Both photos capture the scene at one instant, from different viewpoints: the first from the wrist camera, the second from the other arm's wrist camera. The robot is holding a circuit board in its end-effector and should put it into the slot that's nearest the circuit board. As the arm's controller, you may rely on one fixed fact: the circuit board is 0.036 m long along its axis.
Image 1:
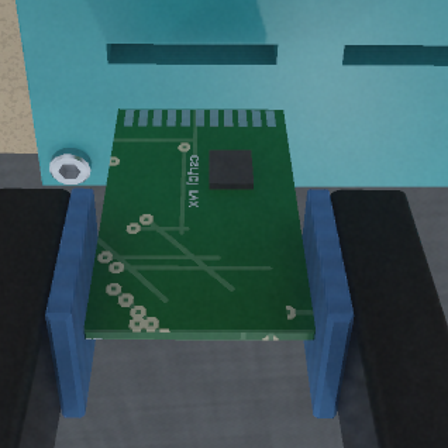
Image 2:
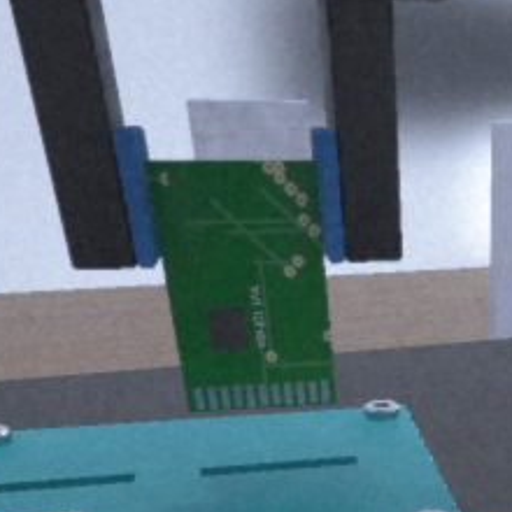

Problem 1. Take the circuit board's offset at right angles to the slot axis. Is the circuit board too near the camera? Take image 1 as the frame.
No
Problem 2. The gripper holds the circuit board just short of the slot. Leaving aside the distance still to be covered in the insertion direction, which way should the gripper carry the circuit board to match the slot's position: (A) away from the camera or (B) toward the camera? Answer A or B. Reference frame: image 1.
B
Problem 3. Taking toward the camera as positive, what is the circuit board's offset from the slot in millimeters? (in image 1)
-4 mm
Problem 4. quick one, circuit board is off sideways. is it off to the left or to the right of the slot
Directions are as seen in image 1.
to the right
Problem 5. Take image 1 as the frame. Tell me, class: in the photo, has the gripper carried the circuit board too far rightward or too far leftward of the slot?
It has carried it too far rightward.
